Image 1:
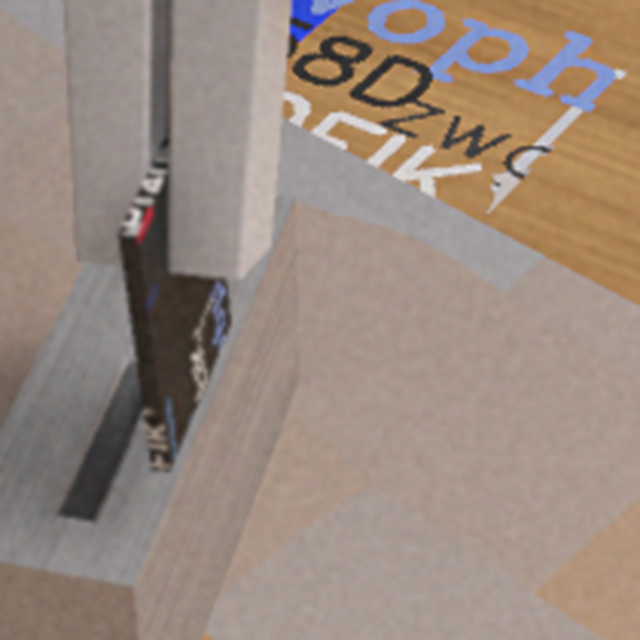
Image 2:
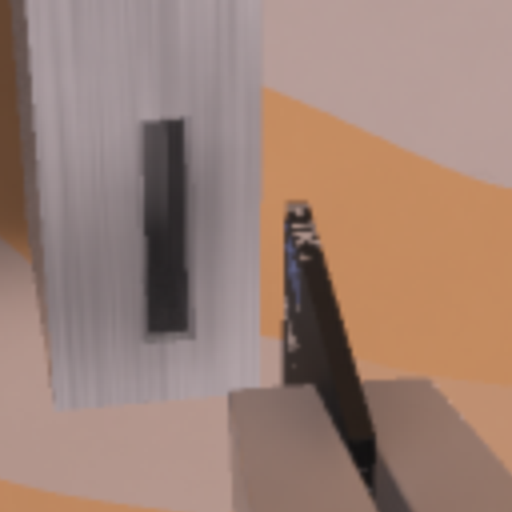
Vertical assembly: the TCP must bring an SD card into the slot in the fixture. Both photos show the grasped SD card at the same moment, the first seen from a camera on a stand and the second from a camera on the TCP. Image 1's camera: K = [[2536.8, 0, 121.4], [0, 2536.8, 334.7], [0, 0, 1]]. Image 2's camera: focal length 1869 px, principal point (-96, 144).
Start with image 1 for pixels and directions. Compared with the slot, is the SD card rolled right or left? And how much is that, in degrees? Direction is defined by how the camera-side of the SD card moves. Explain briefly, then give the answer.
Across its leading end, its midline runs from (183, 394) to (202, 397)
Matched to the slot, that would run from (183, 394) to (202, 397)
So it's rolled about 0°
So: 0°

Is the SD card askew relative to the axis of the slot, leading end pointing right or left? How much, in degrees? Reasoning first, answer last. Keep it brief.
Leading end at (193, 396)
30 mm back along its center line: (165, 175)
If it were straight, that would be at (179, 174)
The difference has a component of 14.8 px left
At about 10.01 px/mm, that's 14.8 / 10.01 = 1.5 mm
Its back end leans asin(1.5 / 30) = 3° that way, so its leading end points right
So: 3° right

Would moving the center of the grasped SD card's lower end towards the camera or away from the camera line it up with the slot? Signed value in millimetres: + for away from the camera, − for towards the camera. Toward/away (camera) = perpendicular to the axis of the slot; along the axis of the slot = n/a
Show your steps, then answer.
Image 1: leading end at (193, 396), slot at (111, 434)
Image 2: leading end at (294, 302), slot at (166, 234)
Let g be the gap along the axis, d the offset away from image 1's camera, and s the offset to the right in image 1
s ≈ 9.3 mm
In image 1 it looks 3.3 mm out along the axis: 0.73 g + 0.68 d - 0.02 s = 3.3
In image 2 it looks 9.3 mm out along the axis: 0.6 g - 0.79 d - 0.13 s = 9.3
Solving: g = 10.1 mm, d = -5.7 mm
So: +5.7

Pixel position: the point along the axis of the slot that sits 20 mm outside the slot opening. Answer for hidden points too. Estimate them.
(99, 298)

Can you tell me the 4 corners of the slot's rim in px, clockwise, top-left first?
(128, 356), (162, 362), (92, 517), (56, 511)

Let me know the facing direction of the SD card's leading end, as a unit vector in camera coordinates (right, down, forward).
[0.11, 0.75, 0.65]

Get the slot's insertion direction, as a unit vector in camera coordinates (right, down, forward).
[0.06, 0.75, 0.65]

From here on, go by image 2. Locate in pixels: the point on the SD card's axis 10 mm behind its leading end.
(311, 371)

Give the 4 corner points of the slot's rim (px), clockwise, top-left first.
(142, 126), (185, 122), (189, 334), (149, 338)

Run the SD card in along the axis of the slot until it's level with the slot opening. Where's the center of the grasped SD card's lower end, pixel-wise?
(273, 241)

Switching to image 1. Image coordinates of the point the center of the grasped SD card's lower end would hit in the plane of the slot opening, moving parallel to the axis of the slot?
(196, 463)

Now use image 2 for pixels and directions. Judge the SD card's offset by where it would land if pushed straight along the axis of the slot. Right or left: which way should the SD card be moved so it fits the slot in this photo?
left

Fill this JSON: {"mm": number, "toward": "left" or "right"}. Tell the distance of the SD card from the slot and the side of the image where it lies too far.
{"mm": 9.9, "toward": "right"}

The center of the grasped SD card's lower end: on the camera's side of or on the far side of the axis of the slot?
far side

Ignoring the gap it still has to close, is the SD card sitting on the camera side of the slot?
No
